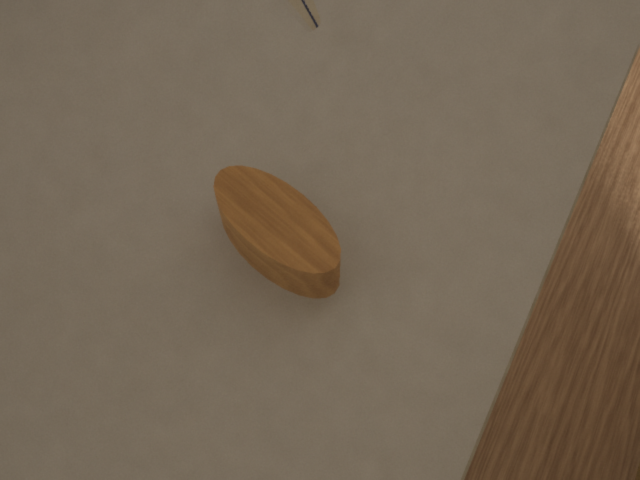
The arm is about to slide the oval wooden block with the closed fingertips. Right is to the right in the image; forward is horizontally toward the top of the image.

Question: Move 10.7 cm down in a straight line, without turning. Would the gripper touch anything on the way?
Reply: No.
